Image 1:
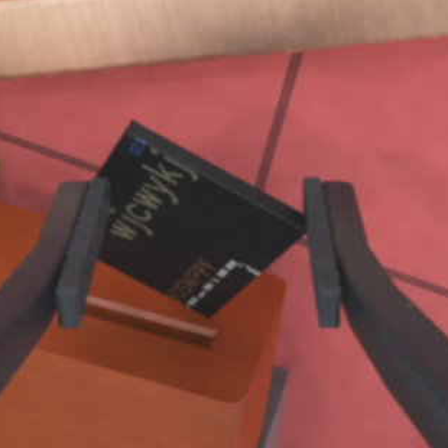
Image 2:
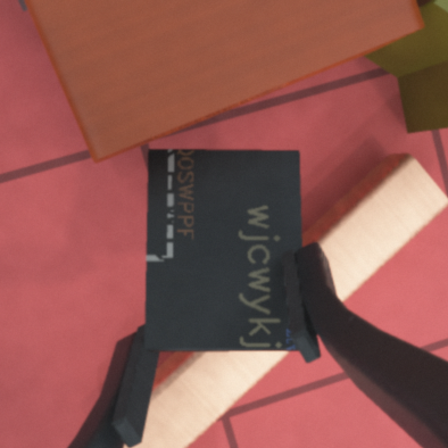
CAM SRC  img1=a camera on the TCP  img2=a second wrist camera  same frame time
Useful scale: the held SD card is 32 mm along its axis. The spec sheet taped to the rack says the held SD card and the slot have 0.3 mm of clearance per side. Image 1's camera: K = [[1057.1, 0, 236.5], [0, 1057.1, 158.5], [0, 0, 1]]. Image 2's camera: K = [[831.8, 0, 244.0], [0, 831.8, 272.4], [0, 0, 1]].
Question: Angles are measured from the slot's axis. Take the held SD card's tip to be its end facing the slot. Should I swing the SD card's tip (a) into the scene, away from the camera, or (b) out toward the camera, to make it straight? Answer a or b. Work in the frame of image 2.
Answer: b
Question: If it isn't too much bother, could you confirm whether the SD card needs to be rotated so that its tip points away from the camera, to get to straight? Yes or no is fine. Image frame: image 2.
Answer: No
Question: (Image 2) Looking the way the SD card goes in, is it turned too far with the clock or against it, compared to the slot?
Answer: Against it
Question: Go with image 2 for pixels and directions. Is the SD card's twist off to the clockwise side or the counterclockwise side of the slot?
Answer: counterclockwise
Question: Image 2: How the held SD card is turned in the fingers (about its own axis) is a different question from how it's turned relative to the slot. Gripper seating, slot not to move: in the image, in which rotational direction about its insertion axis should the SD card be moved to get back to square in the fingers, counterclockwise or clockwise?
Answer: Counterclockwise
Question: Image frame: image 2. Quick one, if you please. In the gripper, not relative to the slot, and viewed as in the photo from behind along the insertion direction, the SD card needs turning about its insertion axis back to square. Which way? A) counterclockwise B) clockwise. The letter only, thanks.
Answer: A
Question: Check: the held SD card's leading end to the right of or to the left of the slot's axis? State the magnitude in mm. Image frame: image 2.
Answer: left, 0.6 mm
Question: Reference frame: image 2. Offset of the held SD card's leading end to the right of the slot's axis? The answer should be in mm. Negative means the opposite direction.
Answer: -0.6
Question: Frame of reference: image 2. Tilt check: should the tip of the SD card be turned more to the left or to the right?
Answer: left
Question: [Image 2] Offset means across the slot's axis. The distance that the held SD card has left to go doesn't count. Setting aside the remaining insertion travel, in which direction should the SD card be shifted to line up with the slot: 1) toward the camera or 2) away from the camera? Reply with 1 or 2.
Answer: 1
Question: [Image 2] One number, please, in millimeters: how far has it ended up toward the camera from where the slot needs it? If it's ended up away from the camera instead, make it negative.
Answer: -2.3 mm
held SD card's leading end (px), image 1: (136, 273)
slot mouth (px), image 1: (126, 316)
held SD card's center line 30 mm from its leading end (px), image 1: (214, 183)
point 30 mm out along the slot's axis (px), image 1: (138, 136)
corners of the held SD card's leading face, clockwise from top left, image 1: (62, 227), (213, 306), (208, 319), (56, 239)
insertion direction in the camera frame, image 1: [-0.11, 0.83, 0.55]
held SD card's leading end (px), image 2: (224, 151)
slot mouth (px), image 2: (213, 114)
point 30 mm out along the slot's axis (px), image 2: (283, 289)
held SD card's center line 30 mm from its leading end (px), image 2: (224, 337)
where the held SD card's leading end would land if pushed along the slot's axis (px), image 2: (209, 115)
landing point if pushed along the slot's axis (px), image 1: (134, 306)
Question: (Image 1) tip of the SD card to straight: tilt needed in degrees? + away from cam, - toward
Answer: -28°
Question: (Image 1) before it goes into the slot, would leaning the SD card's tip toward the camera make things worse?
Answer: no
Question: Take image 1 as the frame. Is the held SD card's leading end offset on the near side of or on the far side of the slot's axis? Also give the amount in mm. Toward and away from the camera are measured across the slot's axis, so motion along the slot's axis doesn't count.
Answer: far side, 2.2 mm
